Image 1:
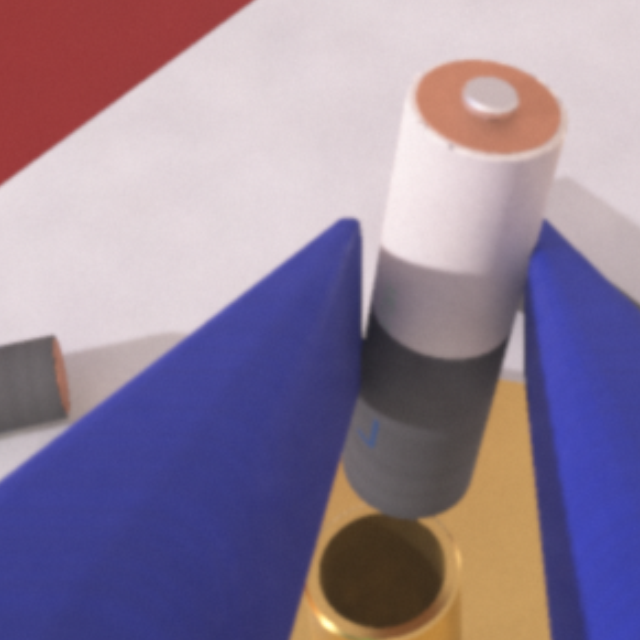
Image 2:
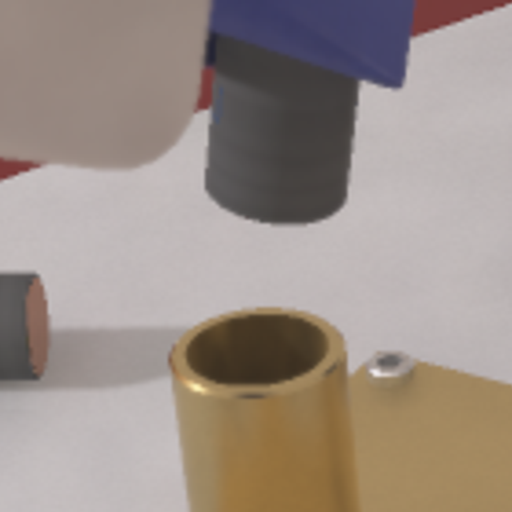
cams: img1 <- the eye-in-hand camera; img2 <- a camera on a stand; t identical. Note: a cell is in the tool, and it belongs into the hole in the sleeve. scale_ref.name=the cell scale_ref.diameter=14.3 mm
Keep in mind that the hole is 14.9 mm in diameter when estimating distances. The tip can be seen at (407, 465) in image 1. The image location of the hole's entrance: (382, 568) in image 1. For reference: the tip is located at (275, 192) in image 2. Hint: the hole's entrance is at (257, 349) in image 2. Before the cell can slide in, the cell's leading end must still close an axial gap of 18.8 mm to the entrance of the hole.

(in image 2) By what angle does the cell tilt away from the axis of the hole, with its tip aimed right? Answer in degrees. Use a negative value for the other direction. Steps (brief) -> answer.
Tip at (275, 192)
10 mm back along its center line: (284, 106)
If it were straight, that would be at (266, 104)
The difference has a component of 17.7 px right
At about 10.15 px/mm, that's 17.7 / 10.15 = 1.7 mm
Its rear end leans asin(1.7 / 10) = 10° that way, so its tip points left
Final answer: -10
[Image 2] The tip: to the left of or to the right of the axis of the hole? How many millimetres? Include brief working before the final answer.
Tip at (275, 192), hole at (257, 349)
Gap along the axis ≈ 18.8 mm
Pushed straight in, it lands at (292, 349)
Its miss has a component of 34.4 px right
Scale that way ≈ 9.67 px/mm
Offset = 34.4 / 9.67 = 3.6 mm
Final answer: 3.6 mm right
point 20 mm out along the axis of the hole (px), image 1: (374, 465)
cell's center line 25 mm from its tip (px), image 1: (443, 304)
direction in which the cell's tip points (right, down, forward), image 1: [-0.17, 0.79, 0.59]
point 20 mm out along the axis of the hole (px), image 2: (238, 182)
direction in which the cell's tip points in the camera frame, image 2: [-0.21, 0.83, 0.52]
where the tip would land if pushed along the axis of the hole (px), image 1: (412, 561)
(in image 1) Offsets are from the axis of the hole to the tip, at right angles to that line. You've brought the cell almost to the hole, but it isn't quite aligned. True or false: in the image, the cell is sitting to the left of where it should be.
False
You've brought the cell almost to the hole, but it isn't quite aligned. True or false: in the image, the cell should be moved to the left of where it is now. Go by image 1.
True
